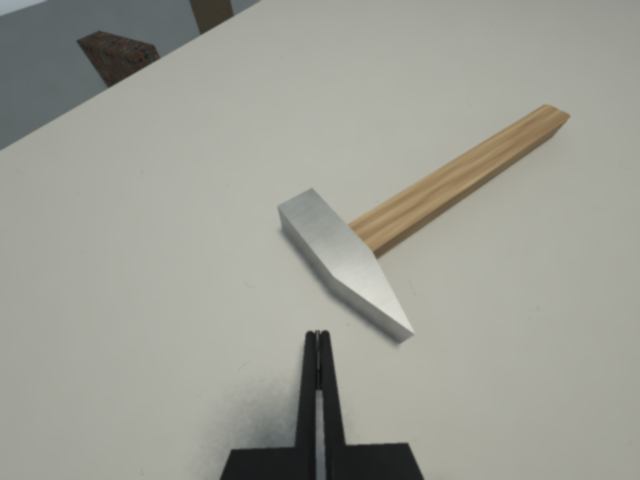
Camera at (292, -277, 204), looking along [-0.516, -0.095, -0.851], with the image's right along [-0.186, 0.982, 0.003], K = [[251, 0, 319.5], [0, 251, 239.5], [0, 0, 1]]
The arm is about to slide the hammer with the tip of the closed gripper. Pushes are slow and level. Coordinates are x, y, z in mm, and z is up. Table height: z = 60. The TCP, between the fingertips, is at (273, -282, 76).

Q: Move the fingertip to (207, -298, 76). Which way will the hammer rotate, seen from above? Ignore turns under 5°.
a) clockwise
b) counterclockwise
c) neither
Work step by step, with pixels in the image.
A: The push goes from (317, 347) to (311, 228).
In the image, it goes mostly up.
The center of mass is at (355, 239).
The push's line passes left of the center of mass.
Pushing up, left of the center of mass, turns it clockwise.
Answer: a

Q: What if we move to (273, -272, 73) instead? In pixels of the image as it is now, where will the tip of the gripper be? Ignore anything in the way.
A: (337, 352)

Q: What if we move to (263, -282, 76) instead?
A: (322, 324)
